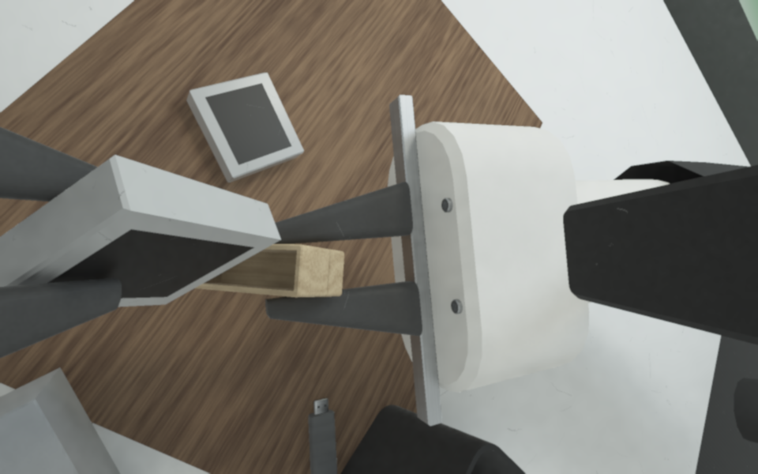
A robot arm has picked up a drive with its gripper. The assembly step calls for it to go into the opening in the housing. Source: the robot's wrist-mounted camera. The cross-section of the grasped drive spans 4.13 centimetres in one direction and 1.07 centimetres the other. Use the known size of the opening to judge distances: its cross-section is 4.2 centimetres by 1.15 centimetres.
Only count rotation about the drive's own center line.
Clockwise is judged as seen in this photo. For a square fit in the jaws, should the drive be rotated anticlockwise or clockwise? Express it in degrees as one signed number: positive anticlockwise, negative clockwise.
-27

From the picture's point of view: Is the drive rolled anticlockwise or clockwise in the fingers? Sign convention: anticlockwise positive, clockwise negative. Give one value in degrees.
27
